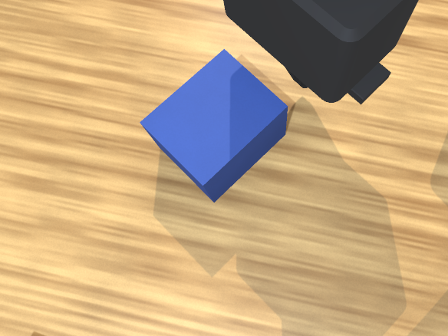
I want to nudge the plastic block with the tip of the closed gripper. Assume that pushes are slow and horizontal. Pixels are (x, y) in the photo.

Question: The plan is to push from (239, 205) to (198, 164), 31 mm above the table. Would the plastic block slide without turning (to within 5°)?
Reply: No
